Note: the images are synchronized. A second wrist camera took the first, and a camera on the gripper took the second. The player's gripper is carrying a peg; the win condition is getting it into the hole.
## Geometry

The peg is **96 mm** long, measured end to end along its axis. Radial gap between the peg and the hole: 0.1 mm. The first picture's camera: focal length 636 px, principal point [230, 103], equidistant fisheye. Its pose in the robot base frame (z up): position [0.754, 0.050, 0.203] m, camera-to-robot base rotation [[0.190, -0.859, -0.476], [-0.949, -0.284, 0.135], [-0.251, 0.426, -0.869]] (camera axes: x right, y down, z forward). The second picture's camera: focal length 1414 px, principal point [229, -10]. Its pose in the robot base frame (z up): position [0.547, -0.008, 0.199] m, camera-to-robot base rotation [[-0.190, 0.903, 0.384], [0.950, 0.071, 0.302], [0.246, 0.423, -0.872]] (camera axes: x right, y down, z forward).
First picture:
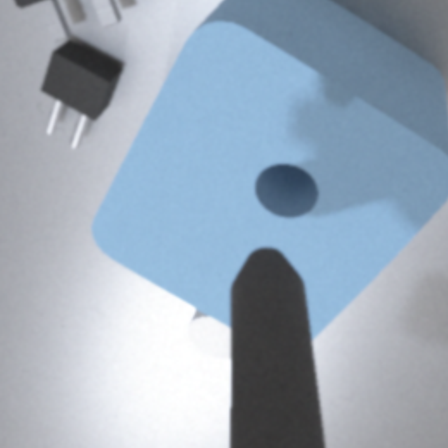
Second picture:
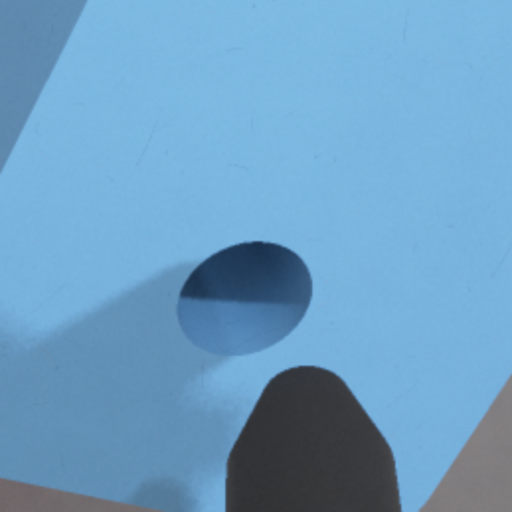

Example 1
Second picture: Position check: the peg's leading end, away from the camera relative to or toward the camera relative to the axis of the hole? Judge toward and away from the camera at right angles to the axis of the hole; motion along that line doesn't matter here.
Toward

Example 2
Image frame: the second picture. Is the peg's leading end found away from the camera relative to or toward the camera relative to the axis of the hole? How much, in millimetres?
Toward, 5 mm

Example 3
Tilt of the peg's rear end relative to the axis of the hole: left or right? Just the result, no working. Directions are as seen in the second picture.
Left

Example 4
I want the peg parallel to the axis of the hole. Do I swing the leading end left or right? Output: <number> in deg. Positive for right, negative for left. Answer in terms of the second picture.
-14

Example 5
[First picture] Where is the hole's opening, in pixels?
[286, 191]

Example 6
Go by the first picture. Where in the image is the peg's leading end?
[266, 262]

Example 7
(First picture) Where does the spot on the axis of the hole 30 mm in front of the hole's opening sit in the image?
[263, 259]

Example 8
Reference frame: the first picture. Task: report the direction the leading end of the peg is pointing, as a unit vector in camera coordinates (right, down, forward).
[0.00, -0.44, 0.90]

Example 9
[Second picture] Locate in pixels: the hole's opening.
[245, 299]

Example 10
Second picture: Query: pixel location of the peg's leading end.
[305, 400]

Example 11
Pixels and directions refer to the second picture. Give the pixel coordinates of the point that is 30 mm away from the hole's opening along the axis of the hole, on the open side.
[315, 467]

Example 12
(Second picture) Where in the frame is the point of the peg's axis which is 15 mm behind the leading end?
[312, 503]

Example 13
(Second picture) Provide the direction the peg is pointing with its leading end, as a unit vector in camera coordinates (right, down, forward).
[0.00, -0.44, 0.90]

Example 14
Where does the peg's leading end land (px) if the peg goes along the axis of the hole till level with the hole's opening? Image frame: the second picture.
[248, 267]

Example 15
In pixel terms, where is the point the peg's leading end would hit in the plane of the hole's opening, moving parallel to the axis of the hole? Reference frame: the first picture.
[284, 206]

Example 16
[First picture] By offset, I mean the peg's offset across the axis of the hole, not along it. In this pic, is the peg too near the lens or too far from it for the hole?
Too far

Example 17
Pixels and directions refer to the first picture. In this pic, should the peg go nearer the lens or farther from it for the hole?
Nearer
